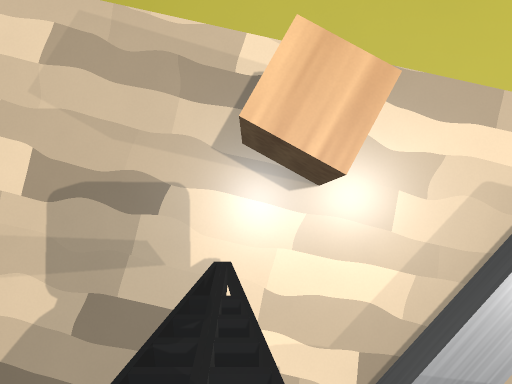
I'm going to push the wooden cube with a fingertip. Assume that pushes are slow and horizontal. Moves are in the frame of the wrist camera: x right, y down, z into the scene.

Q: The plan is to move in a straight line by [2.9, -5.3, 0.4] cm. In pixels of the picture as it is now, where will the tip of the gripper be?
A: [299, 129]

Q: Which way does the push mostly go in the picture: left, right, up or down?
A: up

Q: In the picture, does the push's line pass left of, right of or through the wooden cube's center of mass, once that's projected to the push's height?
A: Through it

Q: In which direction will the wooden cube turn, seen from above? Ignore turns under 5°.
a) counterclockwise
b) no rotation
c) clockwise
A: b
